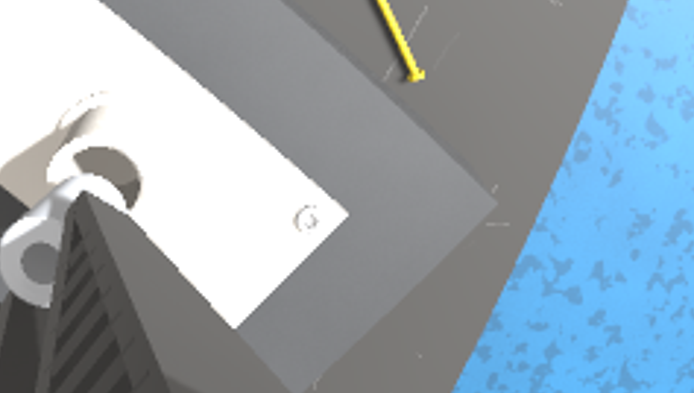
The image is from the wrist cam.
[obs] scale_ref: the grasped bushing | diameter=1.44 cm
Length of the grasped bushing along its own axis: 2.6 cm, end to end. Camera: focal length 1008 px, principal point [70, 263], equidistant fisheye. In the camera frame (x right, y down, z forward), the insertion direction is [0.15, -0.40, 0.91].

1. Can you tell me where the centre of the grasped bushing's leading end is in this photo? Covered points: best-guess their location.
[86, 214]

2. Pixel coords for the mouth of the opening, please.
[99, 186]

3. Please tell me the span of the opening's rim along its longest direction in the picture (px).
82 px

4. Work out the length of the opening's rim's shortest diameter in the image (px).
76 px

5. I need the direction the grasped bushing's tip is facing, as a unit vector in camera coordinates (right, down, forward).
[0.27, -0.33, 0.91]

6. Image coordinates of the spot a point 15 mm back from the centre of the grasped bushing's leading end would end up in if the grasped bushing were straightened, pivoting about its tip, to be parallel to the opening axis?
[74, 248]

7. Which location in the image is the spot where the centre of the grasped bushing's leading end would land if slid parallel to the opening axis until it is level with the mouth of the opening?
[93, 196]

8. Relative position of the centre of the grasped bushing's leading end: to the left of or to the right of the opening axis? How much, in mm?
Left, 0.4 mm

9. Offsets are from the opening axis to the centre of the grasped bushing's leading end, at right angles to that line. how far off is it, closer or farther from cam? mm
farther, 2.2 mm

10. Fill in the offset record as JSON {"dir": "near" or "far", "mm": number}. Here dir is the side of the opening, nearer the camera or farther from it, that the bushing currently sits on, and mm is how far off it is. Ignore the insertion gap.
{"dir": "far", "mm": 2.2}

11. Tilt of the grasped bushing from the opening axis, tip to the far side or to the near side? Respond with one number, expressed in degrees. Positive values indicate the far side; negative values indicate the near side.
1

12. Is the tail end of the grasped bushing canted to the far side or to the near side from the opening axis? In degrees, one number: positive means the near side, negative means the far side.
1

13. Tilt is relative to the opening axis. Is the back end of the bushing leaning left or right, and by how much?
Left, 8°

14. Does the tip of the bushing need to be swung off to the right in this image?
No.
